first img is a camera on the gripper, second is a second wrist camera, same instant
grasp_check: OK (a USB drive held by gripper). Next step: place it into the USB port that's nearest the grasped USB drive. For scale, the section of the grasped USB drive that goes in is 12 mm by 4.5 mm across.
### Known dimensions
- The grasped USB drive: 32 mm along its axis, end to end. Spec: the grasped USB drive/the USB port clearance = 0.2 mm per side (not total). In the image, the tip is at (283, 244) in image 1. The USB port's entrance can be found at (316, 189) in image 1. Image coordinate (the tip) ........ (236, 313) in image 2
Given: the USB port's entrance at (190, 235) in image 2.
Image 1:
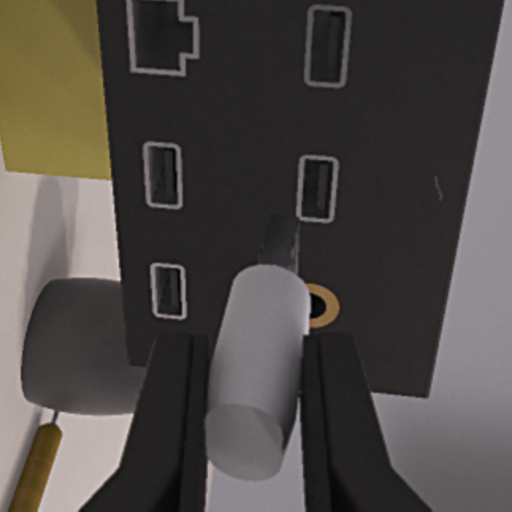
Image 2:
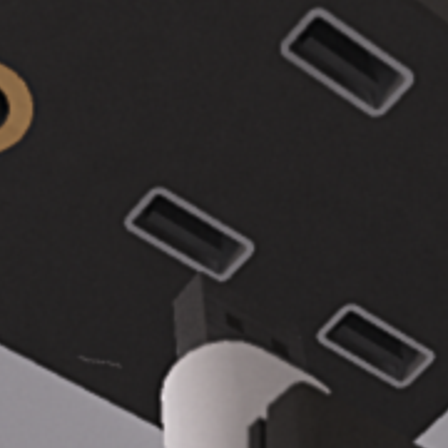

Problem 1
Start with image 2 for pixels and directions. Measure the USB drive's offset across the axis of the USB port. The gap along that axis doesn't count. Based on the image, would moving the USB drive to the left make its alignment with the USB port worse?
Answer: No

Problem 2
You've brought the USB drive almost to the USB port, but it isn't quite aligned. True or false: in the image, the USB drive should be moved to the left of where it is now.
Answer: True

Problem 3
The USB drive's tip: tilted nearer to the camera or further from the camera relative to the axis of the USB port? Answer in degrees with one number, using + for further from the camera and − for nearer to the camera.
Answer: 3

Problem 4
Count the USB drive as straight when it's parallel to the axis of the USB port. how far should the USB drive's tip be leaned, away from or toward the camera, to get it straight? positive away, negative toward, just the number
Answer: -3°

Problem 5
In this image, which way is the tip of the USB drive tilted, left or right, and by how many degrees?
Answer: Left, 2 degrees

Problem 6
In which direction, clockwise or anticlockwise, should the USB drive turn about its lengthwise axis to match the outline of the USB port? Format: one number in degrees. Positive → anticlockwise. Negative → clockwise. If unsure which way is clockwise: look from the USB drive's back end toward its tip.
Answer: -1

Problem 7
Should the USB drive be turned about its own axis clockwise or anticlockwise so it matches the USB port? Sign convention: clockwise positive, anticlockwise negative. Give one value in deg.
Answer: 1

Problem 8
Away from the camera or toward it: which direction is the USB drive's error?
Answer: Toward the camera.

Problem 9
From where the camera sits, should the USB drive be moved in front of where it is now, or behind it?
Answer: behind
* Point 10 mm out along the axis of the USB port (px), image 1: (314, 230)
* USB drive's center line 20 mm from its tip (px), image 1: (261, 355)
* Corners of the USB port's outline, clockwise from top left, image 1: (304, 158), (334, 160), (329, 219), (300, 216)
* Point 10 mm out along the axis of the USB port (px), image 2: (192, 296)
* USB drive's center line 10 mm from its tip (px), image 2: (247, 385)
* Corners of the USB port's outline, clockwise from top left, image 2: (157, 191), (248, 247), (221, 276), (130, 223)
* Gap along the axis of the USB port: 16 mm
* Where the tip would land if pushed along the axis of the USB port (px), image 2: (227, 215)
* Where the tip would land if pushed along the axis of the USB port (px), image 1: (291, 179)

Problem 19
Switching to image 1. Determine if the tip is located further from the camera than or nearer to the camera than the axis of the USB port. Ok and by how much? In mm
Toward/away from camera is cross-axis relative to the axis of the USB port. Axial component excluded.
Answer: 2 mm nearer
